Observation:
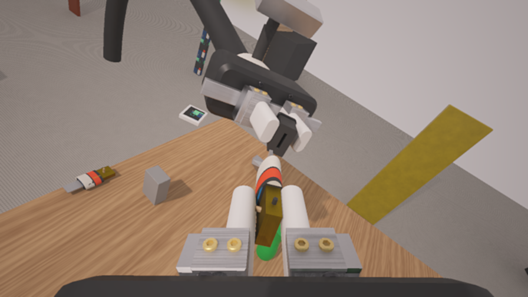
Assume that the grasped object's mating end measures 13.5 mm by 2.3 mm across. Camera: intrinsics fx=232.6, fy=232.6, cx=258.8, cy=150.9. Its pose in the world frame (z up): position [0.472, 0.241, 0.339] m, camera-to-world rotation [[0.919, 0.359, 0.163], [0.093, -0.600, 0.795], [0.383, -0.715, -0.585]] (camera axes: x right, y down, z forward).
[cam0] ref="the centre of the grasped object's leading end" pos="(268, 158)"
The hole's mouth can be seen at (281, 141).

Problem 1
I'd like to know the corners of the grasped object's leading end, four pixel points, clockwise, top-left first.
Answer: (269, 149), (272, 150), (267, 166), (264, 165)

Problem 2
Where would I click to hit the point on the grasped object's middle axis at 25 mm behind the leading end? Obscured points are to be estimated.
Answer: (268, 179)

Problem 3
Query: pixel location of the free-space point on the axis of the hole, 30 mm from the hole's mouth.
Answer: (284, 160)

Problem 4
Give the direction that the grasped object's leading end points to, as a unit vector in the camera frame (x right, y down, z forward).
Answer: [0.04, -0.47, 0.88]

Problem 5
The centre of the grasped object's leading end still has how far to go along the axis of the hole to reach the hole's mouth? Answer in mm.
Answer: 29.3 mm

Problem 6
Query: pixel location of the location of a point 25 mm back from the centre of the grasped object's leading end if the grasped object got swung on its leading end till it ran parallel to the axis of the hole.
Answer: (268, 179)

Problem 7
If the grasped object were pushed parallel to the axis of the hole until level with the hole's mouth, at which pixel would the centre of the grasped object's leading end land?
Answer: (268, 139)

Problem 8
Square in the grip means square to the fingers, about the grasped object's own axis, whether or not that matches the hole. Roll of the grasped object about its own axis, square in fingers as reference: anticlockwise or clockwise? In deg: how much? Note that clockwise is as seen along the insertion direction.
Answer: clockwise, 16°

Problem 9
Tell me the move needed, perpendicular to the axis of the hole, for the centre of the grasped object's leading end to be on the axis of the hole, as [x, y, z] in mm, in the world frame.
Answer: [10.4, 0.5, 3.2]

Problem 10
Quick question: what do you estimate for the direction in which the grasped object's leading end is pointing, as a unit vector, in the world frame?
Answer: [0.01, 0.99, -0.17]

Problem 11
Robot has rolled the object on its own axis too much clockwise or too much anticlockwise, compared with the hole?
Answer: anticlockwise

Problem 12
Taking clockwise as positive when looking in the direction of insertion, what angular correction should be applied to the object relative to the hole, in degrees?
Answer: 11°

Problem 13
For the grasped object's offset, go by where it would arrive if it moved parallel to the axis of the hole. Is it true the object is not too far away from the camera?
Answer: Yes

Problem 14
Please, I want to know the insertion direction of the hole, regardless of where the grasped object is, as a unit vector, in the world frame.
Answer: [0.00, 0.99, -0.17]

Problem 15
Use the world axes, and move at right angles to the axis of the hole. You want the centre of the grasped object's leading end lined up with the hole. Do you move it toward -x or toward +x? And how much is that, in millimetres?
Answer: +x, 10.4 mm

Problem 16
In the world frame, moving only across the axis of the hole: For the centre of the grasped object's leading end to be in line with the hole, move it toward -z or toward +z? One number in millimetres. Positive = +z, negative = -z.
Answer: 3.2

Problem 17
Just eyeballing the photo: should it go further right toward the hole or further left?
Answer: It should go further right.
